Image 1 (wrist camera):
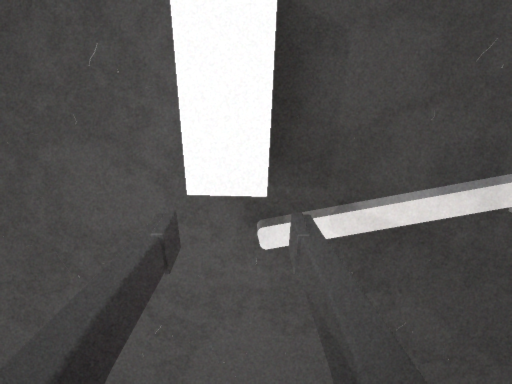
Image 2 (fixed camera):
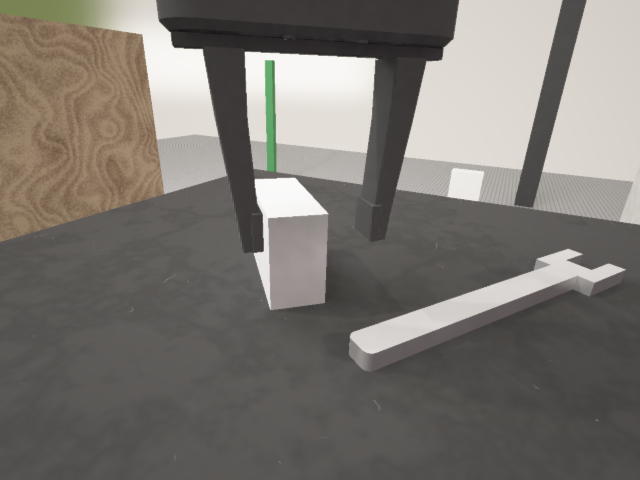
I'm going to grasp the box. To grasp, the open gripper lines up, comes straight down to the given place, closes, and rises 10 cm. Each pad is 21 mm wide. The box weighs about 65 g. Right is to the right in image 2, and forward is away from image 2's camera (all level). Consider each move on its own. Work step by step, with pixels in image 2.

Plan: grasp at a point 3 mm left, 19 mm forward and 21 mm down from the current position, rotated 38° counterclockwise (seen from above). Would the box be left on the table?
Open fingertips: (277, 273) and (334, 242)
Their height above the table: 40 mm
Way in: clear.
The fingers overlap it by 27 mm from their tips.
They meet a corner or a slope.
That's too steep for friction to hold.
Answer: Yes.

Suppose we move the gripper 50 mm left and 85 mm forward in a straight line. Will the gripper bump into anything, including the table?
Path of the gripper's tip: (313, 238) to (252, 196)
Height above the table: 61 mm to 61 mm
After 56 mm, a finger hits the box at (311, 196).
Answer: Yes
